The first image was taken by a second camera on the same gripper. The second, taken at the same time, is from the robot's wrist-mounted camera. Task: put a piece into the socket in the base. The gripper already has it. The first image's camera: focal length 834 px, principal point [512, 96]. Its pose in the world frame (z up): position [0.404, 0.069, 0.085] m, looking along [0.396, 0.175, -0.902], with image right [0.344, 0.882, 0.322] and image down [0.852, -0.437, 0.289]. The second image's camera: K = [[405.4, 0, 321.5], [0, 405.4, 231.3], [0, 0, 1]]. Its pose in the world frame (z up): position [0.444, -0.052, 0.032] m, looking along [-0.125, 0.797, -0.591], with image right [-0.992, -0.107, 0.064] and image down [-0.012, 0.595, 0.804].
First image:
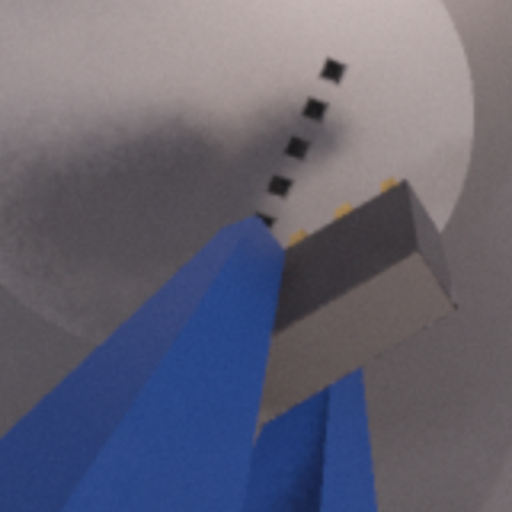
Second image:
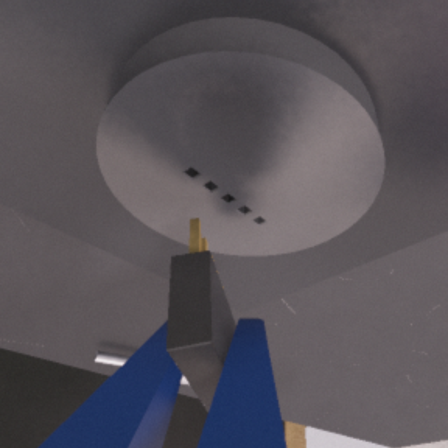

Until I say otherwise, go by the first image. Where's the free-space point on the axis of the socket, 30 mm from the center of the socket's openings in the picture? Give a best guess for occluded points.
[315, 218]
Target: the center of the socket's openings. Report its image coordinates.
[297, 149]
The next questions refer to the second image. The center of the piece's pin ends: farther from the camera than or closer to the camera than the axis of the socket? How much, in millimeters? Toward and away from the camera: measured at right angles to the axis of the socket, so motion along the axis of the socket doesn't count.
Closer, 3.1 mm
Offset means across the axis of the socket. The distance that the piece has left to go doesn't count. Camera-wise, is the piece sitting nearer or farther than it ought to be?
nearer
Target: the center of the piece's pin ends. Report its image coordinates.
[208, 258]
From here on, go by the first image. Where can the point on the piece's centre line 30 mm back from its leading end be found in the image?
[285, 333]
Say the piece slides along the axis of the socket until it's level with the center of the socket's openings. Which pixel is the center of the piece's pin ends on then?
[287, 174]
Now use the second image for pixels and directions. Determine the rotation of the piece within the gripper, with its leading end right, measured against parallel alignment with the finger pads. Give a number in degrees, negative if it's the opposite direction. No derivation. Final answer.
-12
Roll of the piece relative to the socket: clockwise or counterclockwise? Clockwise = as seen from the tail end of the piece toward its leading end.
Clockwise
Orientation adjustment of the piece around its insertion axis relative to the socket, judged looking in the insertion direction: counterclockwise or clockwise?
counterclockwise
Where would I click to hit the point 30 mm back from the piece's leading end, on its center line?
[210, 350]
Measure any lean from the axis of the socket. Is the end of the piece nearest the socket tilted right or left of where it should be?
left
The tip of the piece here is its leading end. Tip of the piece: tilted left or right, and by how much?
Left by 6°
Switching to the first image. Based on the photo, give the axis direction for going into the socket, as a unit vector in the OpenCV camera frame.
[-0.32, -0.29, 0.90]
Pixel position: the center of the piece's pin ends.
[301, 238]
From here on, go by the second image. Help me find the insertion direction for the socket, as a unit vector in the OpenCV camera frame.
[-0.06, -0.80, 0.59]
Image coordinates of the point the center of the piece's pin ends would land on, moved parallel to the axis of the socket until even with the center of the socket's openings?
[216, 192]
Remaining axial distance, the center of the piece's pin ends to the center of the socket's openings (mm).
26.5 mm
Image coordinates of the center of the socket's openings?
[228, 199]
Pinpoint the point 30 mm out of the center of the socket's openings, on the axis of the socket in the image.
[221, 274]
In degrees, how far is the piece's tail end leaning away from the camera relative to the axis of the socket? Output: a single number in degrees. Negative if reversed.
-7
